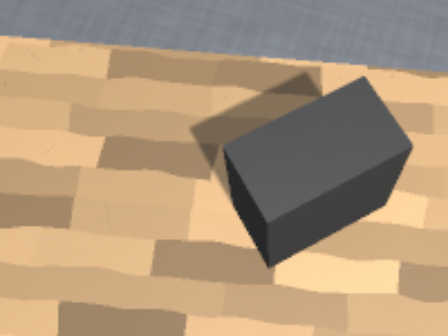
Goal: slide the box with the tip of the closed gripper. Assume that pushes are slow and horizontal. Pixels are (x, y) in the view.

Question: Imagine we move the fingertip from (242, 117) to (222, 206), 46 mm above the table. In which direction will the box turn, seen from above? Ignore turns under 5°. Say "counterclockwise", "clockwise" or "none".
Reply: counterclockwise
